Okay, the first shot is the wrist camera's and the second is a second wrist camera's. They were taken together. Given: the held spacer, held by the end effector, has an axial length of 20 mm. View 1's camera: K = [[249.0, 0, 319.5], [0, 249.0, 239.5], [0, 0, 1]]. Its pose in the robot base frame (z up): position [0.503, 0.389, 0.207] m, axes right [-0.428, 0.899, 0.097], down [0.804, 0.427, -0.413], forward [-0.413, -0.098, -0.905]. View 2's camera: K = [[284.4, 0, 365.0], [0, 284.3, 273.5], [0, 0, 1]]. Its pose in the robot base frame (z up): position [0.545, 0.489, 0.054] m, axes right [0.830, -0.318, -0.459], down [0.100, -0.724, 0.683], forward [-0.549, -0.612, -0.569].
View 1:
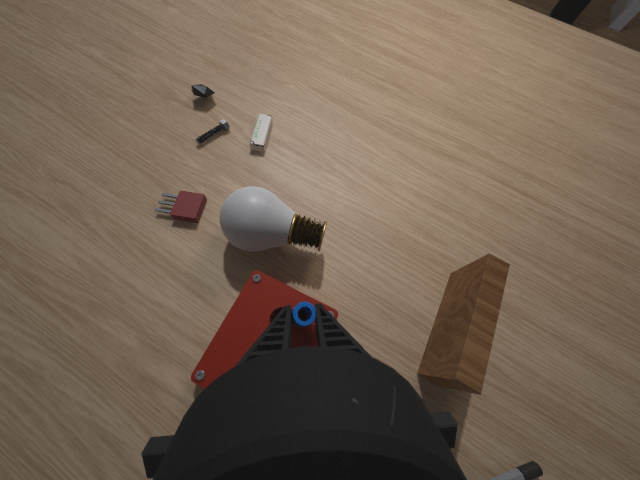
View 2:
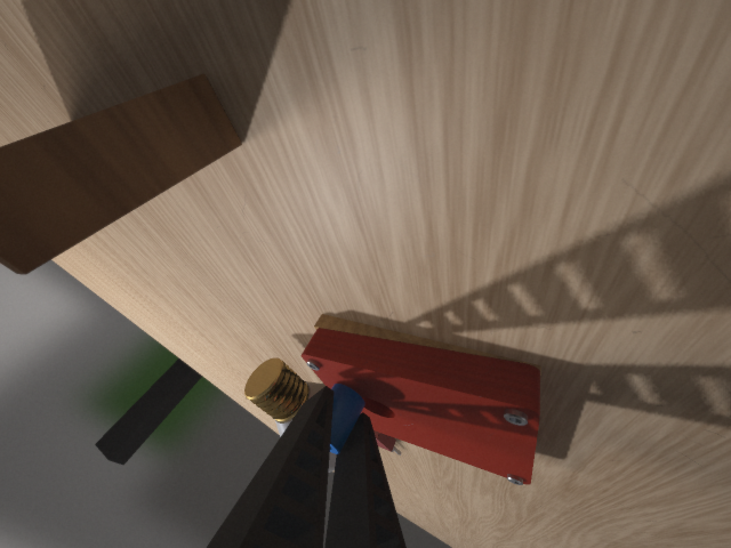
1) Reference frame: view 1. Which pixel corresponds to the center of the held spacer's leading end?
(301, 315)
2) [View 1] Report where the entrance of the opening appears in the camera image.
(281, 319)
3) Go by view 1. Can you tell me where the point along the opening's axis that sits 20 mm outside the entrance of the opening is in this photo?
(279, 318)
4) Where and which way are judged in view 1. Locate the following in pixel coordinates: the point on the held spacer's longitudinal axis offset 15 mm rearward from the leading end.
(303, 314)
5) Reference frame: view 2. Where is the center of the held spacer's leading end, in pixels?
(349, 395)
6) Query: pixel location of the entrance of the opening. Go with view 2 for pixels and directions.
(376, 407)
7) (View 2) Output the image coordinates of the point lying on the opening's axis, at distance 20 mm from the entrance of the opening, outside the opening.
(357, 458)
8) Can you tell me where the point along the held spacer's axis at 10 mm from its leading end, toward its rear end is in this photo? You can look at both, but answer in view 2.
(336, 417)
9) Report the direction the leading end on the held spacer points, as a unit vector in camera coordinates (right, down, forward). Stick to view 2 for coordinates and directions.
[0.47, -0.60, 0.64]
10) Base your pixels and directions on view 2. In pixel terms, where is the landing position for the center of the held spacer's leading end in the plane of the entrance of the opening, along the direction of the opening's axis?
(351, 390)
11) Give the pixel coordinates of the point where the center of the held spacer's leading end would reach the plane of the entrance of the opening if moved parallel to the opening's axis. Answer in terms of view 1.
(301, 316)
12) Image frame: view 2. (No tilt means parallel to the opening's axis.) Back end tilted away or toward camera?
toward
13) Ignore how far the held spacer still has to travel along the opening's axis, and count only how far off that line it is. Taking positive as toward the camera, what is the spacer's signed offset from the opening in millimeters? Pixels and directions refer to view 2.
+6.2 mm
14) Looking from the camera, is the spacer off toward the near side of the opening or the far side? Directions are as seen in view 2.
Near side
